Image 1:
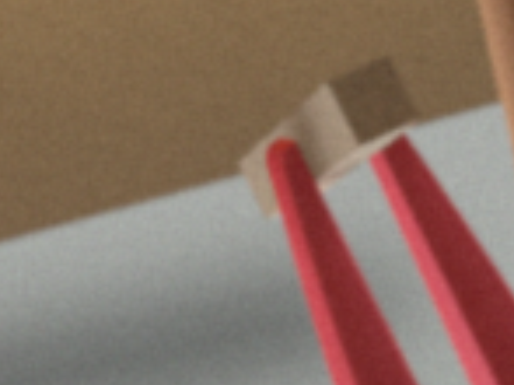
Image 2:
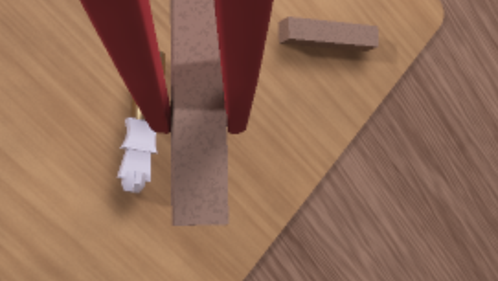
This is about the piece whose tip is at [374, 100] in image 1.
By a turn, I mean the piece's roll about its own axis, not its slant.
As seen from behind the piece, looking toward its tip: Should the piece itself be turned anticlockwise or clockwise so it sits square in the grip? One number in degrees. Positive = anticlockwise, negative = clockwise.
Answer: -12
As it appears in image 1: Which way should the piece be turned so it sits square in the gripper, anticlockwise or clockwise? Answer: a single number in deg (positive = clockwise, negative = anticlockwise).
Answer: -12
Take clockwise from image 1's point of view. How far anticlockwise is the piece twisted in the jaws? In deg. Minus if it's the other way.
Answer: -12
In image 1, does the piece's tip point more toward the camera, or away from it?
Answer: toward
